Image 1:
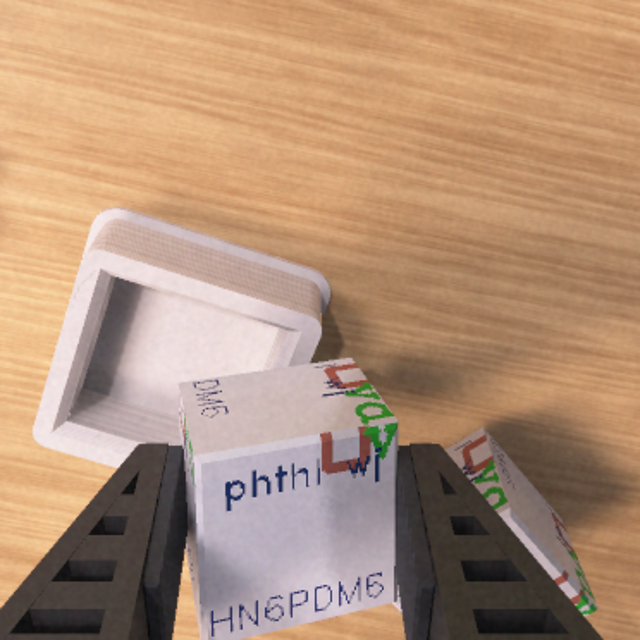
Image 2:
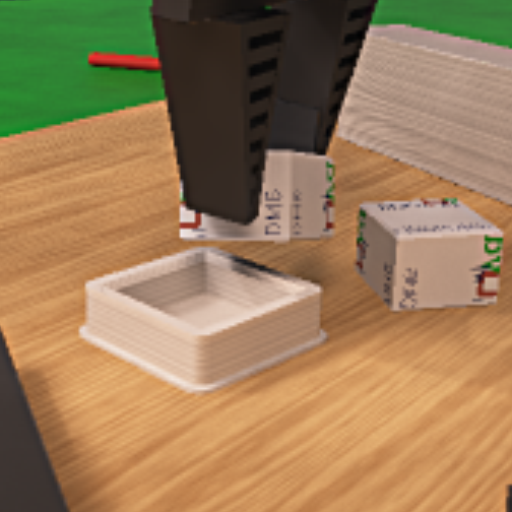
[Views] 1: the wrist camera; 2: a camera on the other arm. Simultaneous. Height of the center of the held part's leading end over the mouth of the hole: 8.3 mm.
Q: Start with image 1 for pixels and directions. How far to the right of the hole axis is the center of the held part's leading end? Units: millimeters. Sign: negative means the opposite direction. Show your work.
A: Leading end at [268, 448], hole at [172, 383]
Gap along the axis ≈ 8.3 mm
Pushed straight in, it lands at [270, 416]
Its miss has a component of 101.6 px to the right
Scale that way ≈ 5.29 px/mm
Offset = 101.6 / 5.29 = 19.2 mm
Answer: 19.2
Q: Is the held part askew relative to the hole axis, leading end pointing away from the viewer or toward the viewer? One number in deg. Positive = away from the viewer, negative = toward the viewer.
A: 12
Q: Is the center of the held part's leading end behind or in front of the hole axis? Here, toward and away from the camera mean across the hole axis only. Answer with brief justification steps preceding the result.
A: Image 1: leading end at [268, 448], hole at [172, 383]
Image 2: leading end at [258, 239], hole at [203, 286]
Let g be the gap along the axis, d the offset away from image 1's camera, and s the offset to the right in image 1
s ≈ 19.2 mm
In image 1 it looks 6.6 mm out along the axis: 0.63 g + 0.78 d - 0.08 s = 6.6
In image 2 it looks 12.6 mm out along the axis: 0.93 g - 0.22 d + 0.3 s = 12.6
Solving: g = 8.2 mm, d = 3.8 mm
Answer: Behind
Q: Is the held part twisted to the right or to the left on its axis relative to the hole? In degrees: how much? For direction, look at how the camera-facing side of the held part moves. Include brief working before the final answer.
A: Across its leading end, its midline runs from [186, 462] to [345, 435]
Matched to the hole, that would run from [189, 436] to [341, 459]
So it's rolled about 19° to the left
Answer: Left, 19°
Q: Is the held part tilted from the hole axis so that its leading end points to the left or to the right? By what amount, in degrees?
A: Left, 14°
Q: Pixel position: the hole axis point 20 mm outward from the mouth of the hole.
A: [150, 464]
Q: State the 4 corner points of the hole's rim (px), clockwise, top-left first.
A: [108, 280], [288, 337], [231, 477], [63, 428]
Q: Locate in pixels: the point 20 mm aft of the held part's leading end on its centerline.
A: [298, 524]
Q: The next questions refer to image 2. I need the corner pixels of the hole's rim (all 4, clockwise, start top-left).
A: [110, 284], [205, 253], [296, 288], [201, 324]
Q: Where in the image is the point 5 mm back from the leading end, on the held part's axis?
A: [258, 221]
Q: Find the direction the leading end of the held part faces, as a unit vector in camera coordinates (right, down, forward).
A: [0.00, 1.00, 0.00]
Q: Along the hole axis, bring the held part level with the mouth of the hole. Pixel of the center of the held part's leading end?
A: [257, 268]
